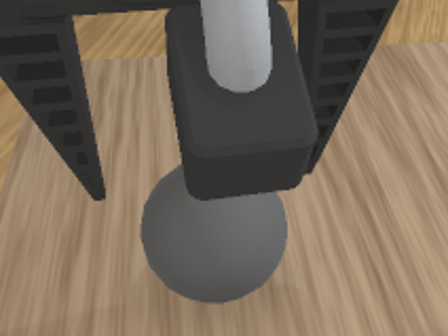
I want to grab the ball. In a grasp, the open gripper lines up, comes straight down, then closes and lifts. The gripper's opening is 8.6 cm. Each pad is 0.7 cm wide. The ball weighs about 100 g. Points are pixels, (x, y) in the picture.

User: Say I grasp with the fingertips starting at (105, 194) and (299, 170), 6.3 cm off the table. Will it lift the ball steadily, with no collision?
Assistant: No
